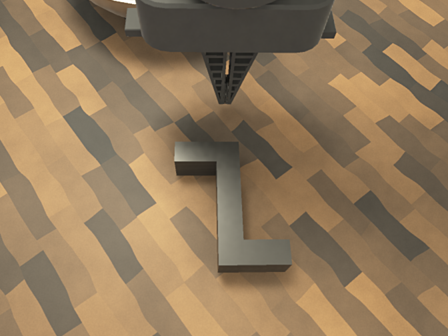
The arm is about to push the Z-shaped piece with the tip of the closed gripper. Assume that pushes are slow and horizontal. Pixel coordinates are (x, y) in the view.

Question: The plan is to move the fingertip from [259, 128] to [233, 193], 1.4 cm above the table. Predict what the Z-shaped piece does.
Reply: It slides, and turns counterclockwise by about 15° (seen from above).
